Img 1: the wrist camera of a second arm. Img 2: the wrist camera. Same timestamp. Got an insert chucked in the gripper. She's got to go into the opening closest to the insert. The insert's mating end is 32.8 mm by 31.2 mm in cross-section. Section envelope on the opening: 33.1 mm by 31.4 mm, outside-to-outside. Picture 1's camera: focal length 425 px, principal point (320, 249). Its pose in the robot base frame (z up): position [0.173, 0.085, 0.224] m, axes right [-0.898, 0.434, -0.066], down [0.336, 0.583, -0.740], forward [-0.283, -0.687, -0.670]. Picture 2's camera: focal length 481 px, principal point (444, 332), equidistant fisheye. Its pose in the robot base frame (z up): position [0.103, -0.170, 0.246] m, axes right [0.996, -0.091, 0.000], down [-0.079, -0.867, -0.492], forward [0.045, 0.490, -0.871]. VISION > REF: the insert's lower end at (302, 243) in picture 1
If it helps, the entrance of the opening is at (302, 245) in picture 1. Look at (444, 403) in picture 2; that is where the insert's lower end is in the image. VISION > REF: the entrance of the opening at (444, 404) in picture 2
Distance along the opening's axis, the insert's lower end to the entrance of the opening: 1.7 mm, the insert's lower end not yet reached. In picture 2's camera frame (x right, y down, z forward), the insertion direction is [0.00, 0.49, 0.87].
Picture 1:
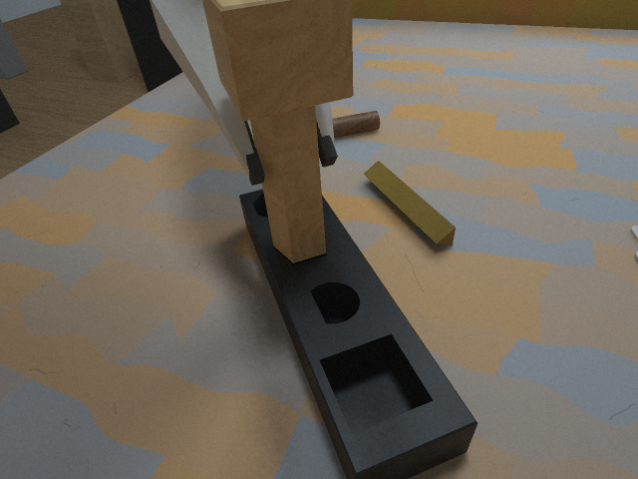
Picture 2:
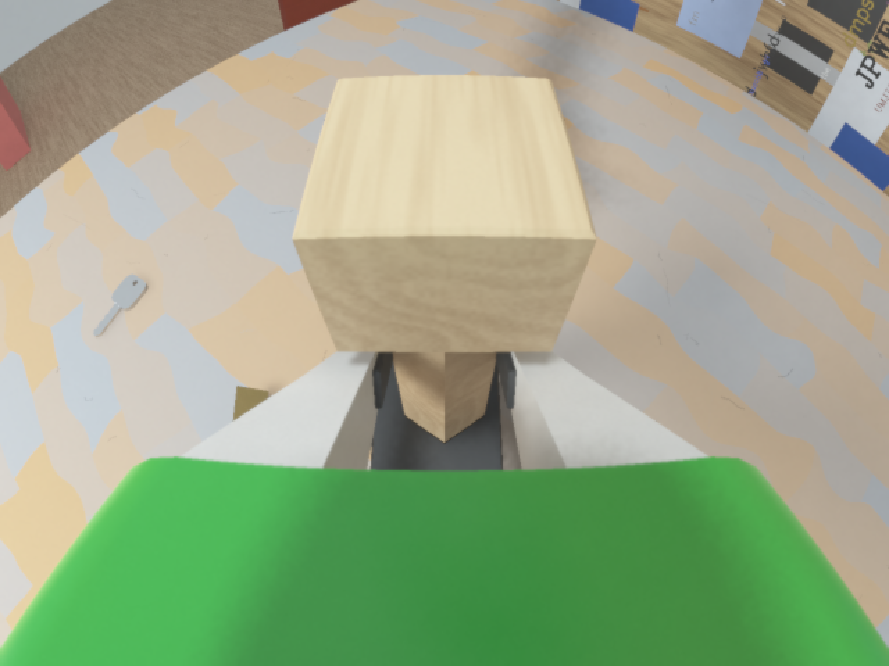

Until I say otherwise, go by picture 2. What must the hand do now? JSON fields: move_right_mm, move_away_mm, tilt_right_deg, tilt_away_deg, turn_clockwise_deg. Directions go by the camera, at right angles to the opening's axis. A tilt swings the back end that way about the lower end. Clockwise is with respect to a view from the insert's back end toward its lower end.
{"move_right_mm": 0.0, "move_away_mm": 0.0, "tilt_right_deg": 0, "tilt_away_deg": 0, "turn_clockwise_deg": 0}
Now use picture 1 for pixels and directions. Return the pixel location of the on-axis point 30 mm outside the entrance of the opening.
(297, 205)
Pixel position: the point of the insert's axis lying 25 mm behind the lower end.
(298, 210)
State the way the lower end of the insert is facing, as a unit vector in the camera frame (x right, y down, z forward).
[0.07, 0.74, 0.67]
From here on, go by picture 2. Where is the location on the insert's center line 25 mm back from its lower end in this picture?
(444, 379)
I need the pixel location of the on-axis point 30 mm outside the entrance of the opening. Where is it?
(444, 375)
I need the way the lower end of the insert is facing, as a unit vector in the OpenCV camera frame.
[0.00, 0.49, 0.87]
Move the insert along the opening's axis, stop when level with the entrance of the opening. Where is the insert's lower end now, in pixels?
(444, 404)
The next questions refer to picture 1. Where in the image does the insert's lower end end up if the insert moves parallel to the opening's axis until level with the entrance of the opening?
(302, 245)
